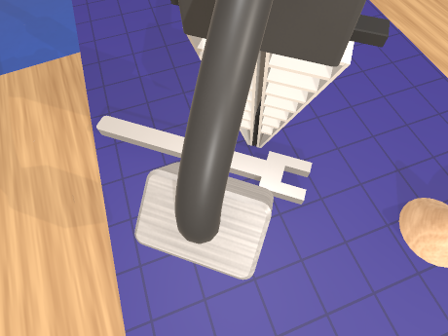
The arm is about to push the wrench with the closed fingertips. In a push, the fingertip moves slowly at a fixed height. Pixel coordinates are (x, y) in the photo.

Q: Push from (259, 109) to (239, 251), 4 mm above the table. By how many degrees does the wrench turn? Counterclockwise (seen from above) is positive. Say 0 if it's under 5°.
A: -44
